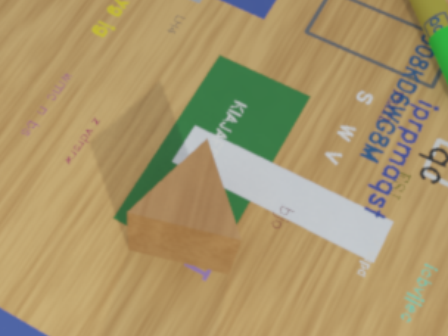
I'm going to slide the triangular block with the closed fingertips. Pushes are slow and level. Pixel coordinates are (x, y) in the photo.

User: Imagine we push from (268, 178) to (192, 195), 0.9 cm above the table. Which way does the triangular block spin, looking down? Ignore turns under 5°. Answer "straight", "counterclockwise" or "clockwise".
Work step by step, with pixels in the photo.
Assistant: In the photo, it goes mostly left.
The center of mass is at (188, 216). Projected to the push's height, it's at (186, 227).
The push's line passes above the center of mass.
Pushing left, above the center of mass, turns it counterclockwise.
Answer: counterclockwise
